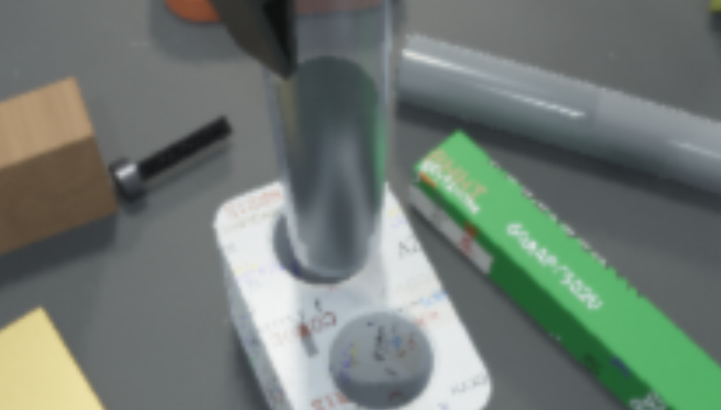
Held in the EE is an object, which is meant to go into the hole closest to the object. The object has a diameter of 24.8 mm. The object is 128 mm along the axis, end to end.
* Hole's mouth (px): (322, 237)
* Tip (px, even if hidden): (336, 235)
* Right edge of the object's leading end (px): (378, 235)
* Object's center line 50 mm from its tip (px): (330, 147)
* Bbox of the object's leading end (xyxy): [294, 197, 378, 274]
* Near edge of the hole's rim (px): (321, 283)
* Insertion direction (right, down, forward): [-0.04, 0.50, 0.87]
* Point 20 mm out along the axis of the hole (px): (322, 202)
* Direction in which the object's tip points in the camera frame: [0.00, 0.43, 0.90]
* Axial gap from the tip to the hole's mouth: 9.6 mm
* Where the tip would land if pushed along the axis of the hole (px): (335, 251)
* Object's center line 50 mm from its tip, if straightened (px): (340, 133)
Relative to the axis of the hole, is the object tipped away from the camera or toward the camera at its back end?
Toward
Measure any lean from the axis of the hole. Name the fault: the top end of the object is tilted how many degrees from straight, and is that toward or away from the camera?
4 degrees toward the camera
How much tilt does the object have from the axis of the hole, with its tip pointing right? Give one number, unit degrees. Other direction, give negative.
2
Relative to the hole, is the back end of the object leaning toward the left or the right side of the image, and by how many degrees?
Toward the left side, 2 degrees
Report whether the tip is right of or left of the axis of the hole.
Right
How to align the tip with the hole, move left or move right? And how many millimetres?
Left, 3.8 mm
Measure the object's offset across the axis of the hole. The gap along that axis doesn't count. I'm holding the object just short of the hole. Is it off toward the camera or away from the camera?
It's off toward the camera.
